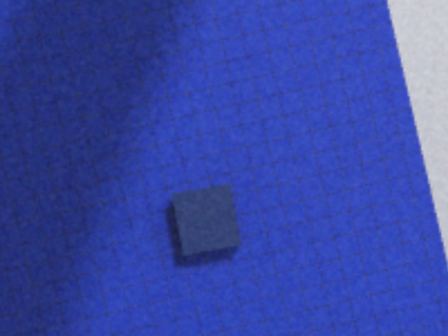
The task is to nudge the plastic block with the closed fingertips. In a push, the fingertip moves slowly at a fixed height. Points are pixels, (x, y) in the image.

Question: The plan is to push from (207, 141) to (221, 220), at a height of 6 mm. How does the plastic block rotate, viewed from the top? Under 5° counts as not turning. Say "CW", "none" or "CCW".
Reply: CW
